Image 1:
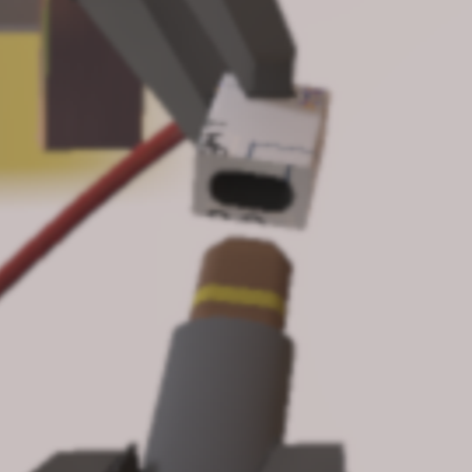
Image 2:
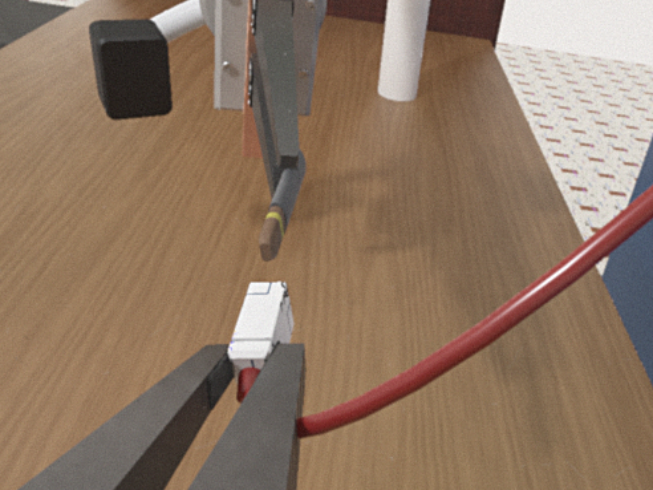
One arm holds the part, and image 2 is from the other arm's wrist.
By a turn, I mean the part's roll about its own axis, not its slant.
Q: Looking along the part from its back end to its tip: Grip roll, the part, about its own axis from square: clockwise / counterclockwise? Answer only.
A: clockwise

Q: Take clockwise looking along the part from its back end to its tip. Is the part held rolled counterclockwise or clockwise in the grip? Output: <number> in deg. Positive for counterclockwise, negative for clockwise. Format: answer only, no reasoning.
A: -14

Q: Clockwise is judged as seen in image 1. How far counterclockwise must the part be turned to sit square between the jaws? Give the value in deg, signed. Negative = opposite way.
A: +14
